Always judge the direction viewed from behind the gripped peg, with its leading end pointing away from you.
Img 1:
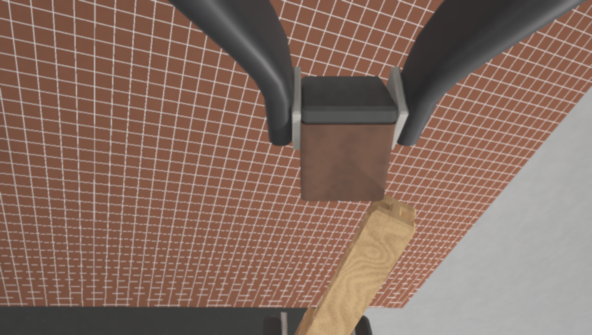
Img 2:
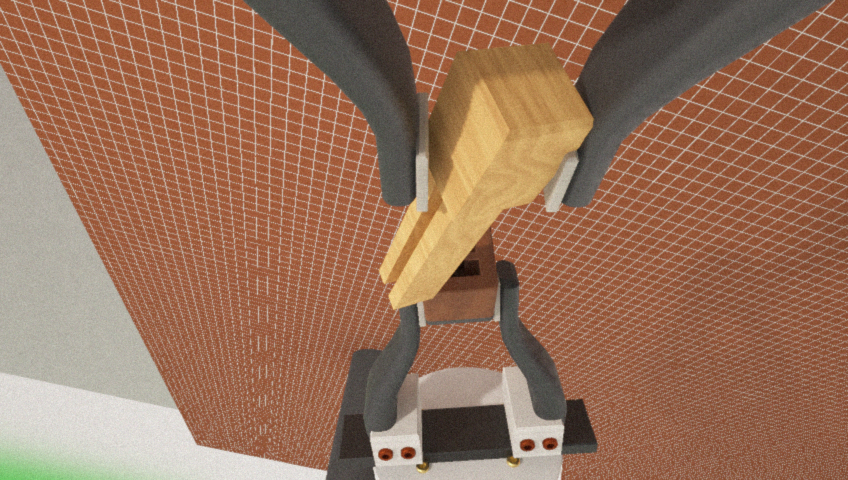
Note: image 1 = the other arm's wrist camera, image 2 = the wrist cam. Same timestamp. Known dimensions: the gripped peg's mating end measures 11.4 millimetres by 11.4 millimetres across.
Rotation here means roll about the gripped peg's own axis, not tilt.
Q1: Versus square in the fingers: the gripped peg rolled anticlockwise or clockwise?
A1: Anticlockwise
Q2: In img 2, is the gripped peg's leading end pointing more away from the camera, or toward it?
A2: Away
